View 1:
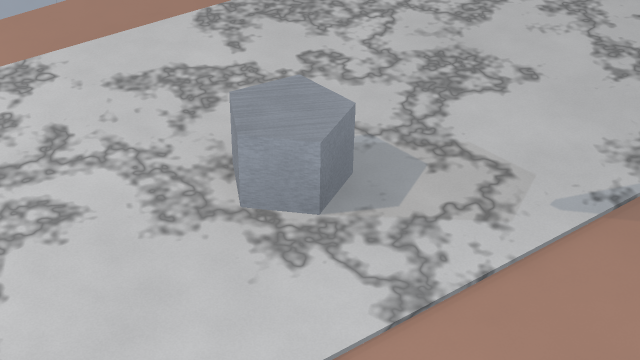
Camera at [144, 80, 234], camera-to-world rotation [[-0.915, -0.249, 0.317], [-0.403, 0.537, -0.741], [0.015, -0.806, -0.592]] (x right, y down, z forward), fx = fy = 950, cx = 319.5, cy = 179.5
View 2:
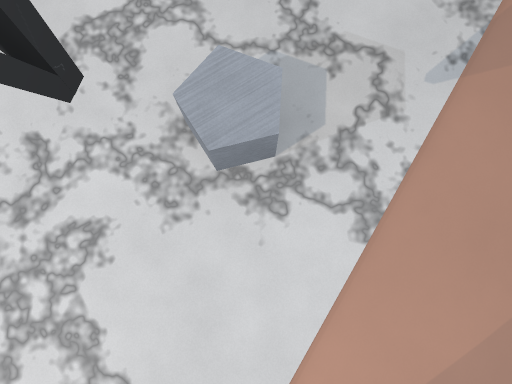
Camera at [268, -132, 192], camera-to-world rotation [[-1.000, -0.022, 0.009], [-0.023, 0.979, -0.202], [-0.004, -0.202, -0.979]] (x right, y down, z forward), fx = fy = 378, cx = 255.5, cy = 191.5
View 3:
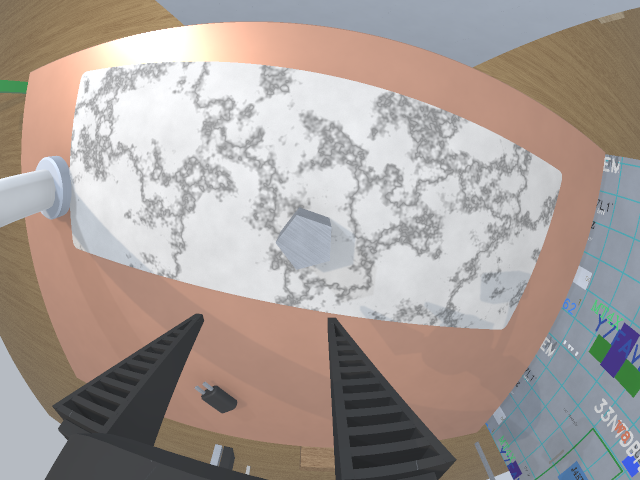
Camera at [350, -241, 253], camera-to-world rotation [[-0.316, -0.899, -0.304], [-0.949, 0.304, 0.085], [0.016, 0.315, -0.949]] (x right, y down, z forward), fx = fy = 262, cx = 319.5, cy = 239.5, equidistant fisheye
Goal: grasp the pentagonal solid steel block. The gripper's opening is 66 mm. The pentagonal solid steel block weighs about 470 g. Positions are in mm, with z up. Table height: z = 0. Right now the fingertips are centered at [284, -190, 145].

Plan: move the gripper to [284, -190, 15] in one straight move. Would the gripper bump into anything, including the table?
Yes

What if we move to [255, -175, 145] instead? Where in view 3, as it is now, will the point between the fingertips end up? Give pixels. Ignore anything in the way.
[260, 363]

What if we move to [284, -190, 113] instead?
[271, 289]

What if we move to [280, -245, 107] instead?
[359, 265]

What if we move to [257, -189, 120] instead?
[285, 330]

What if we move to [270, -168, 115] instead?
[248, 317]

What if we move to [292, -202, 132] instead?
[281, 289]

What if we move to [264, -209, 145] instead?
[310, 340]

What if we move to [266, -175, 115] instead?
[262, 320]
